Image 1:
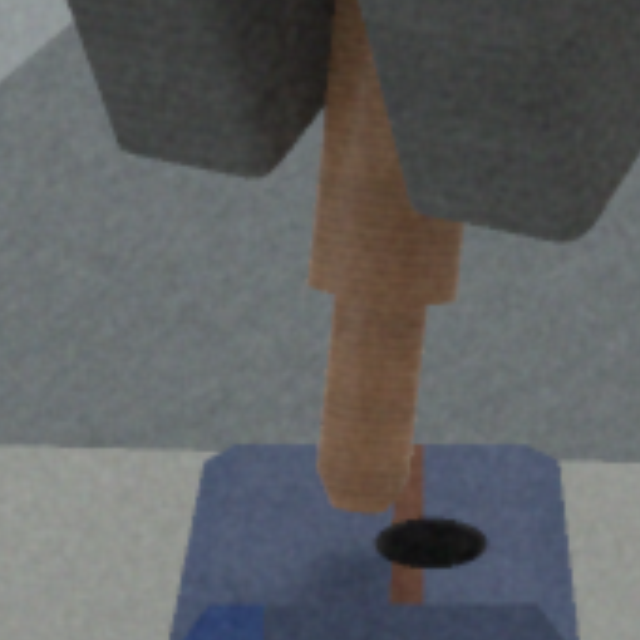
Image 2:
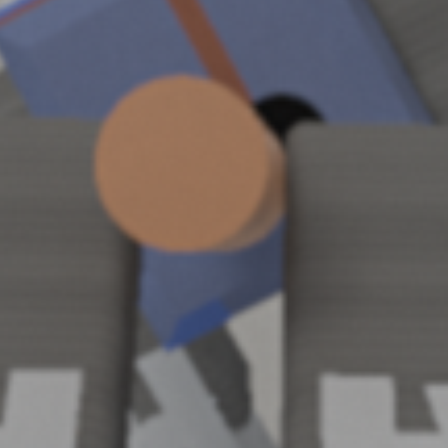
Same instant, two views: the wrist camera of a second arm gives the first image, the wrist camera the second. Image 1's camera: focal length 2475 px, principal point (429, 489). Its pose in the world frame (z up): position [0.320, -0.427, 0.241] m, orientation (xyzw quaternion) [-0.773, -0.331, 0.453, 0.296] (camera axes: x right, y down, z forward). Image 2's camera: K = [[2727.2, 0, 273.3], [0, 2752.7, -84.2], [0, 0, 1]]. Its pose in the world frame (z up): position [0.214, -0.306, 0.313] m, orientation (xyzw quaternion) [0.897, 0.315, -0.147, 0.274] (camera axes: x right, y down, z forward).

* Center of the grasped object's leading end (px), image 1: (359, 506)
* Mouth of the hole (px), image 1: (431, 542)
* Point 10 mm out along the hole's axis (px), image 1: (431, 361)
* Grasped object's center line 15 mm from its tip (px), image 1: (390, 208)
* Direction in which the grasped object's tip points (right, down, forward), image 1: [-0.11, 0.97, 0.21]
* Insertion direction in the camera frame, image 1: [0.00, 0.90, 0.43]
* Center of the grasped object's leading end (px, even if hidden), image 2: (232, 186)
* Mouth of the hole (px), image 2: (282, 139)
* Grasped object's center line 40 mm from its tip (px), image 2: (188, 166)
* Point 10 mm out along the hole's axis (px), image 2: (279, 180)
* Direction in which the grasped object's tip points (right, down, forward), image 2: [0.03, 0.12, 0.99]
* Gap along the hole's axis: 2.4 mm
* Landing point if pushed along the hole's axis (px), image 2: (234, 177)
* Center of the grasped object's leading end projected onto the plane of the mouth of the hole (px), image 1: (359, 548)
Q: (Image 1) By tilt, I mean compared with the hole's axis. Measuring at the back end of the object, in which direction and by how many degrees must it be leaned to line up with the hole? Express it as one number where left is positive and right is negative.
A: +6°
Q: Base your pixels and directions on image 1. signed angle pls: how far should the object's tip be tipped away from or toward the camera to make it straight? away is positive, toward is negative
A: +14°
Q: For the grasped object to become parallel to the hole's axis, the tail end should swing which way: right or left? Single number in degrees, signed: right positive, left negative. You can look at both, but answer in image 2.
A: 1
